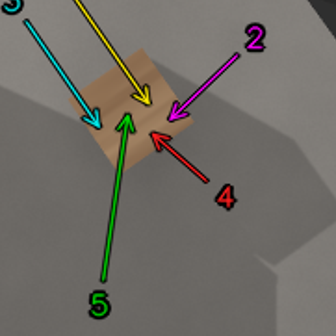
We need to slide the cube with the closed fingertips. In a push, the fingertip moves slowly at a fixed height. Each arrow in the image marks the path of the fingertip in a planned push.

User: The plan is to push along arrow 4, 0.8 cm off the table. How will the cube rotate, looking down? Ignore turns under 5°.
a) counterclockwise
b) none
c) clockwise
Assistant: b
